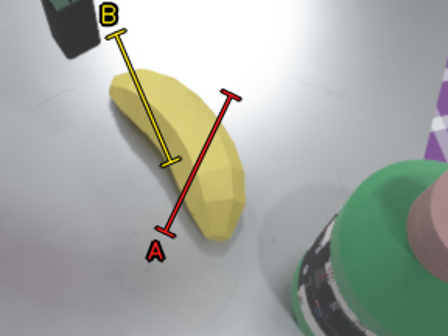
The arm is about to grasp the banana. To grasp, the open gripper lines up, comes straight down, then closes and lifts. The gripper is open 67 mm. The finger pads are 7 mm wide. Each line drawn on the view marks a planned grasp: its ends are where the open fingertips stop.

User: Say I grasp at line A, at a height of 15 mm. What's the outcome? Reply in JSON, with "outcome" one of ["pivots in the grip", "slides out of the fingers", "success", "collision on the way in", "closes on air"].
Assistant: {"outcome": "slides out of the fingers"}
